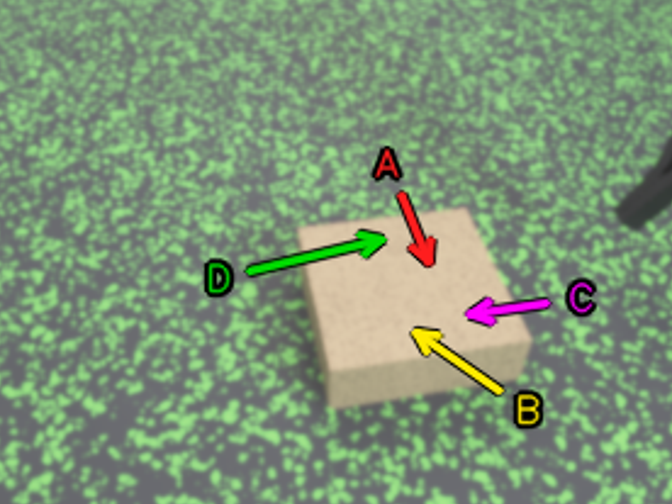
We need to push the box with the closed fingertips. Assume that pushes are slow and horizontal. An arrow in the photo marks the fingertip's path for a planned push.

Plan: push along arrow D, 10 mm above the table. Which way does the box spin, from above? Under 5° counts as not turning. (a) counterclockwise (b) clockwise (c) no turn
b
